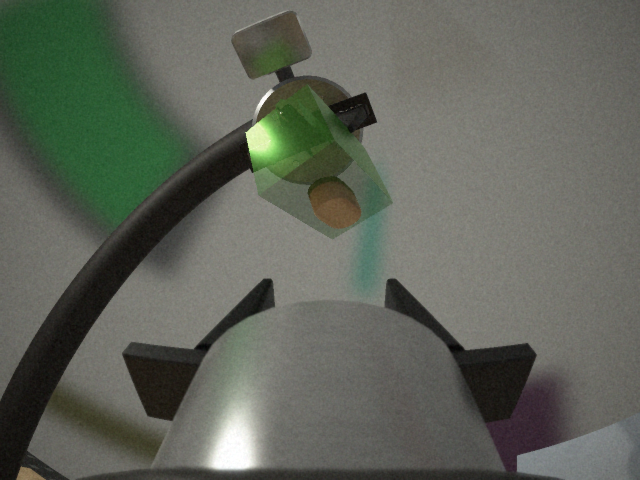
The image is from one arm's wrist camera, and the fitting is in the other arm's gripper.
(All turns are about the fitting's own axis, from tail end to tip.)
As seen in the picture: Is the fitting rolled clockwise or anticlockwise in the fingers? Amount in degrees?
18° anticlockwise
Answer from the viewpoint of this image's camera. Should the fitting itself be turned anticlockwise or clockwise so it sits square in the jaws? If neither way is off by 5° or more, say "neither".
Clockwise
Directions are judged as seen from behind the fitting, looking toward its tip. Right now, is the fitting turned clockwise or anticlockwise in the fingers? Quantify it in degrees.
18° clockwise
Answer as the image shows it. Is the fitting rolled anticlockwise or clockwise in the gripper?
Anticlockwise
